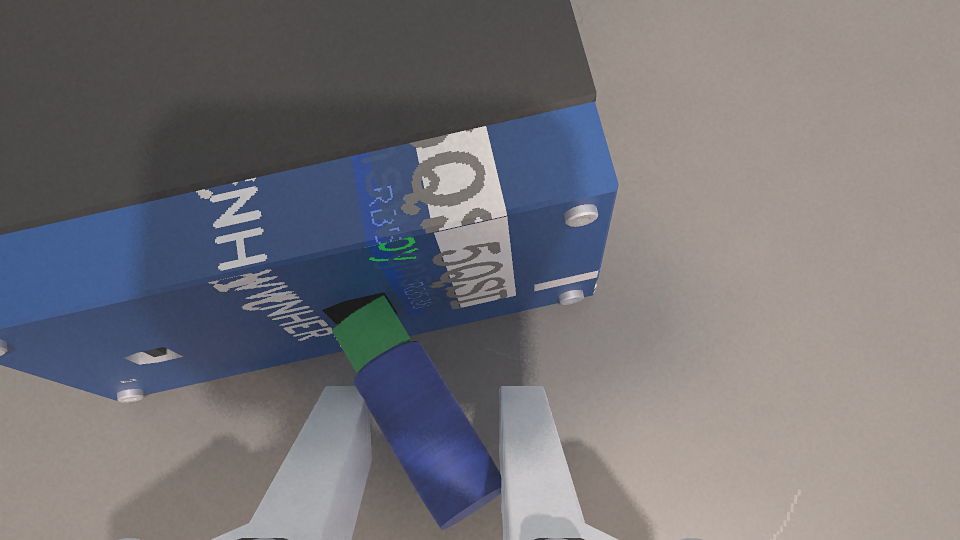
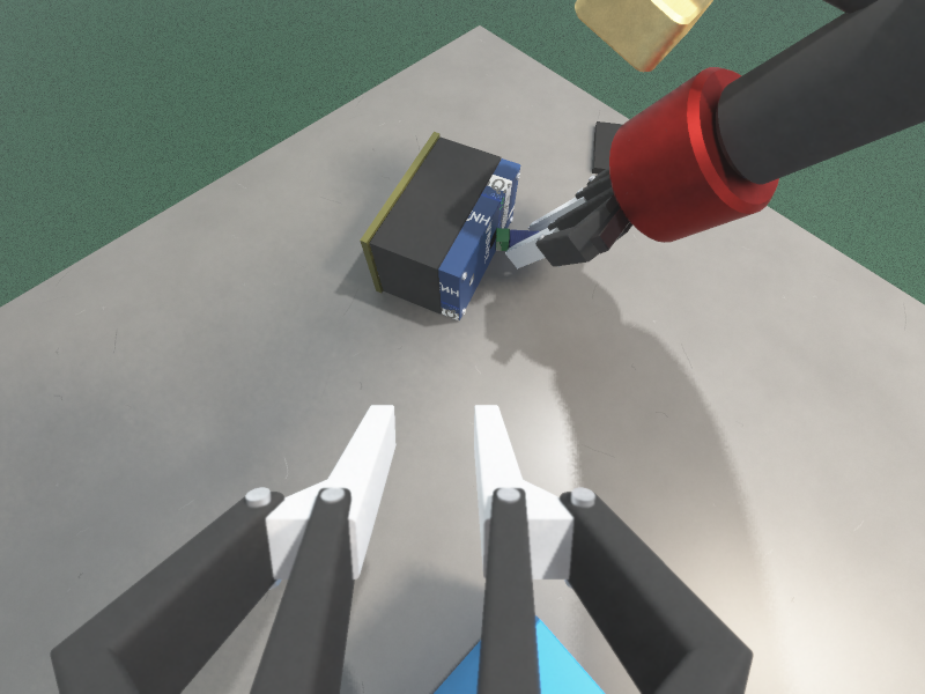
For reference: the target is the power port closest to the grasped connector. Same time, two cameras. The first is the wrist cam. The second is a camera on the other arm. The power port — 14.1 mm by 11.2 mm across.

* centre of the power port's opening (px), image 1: (360, 310)
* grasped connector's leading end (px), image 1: (362, 321)
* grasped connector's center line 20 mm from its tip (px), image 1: (420, 418)
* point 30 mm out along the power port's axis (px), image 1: (389, 482)
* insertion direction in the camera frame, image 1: [-0.21, -0.93, 0.30]
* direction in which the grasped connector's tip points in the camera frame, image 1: [-0.53, -0.79, 0.30]
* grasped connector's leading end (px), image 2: (496, 240)
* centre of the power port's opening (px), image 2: (493, 239)
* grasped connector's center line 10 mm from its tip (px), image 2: (510, 241)
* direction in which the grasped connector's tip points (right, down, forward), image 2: [-1.00, -0.06, 0.05]
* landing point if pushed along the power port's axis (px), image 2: (493, 239)
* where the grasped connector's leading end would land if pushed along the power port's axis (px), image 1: (360, 310)
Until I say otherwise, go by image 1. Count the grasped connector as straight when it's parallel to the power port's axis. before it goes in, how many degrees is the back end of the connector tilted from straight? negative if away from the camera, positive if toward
+4°
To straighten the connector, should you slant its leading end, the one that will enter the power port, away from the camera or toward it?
toward
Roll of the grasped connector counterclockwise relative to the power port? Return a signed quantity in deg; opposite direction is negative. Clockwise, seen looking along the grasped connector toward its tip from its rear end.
-4
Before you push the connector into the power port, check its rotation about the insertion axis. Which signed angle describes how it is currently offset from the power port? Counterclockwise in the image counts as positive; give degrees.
-4°
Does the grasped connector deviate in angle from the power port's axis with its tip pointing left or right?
left
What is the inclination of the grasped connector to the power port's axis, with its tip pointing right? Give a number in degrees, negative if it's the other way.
-20
